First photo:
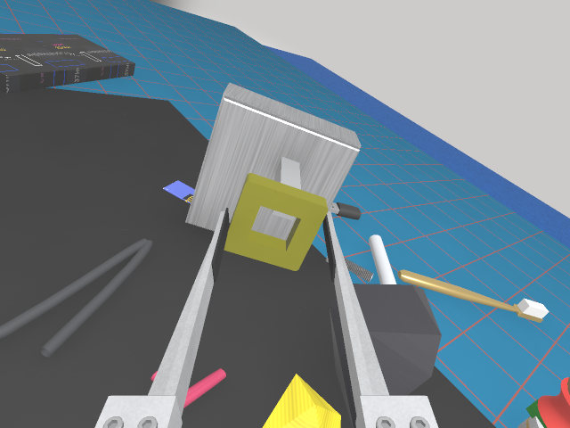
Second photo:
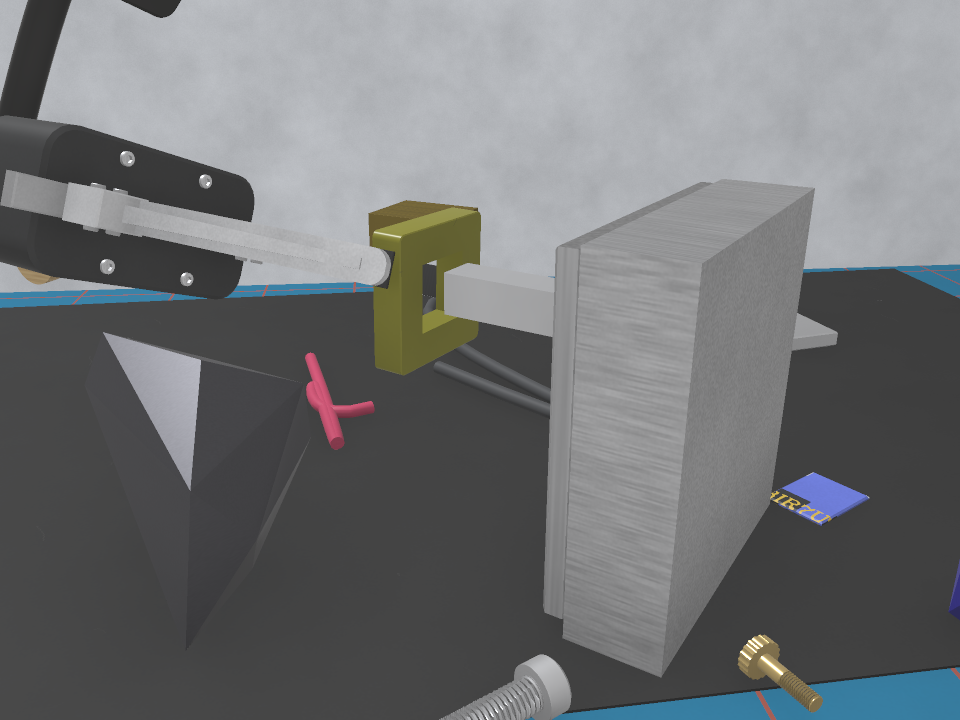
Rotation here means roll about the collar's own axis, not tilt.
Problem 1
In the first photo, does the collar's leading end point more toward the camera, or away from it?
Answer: Away
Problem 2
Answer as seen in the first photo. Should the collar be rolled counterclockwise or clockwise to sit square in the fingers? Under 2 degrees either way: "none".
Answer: Counterclockwise
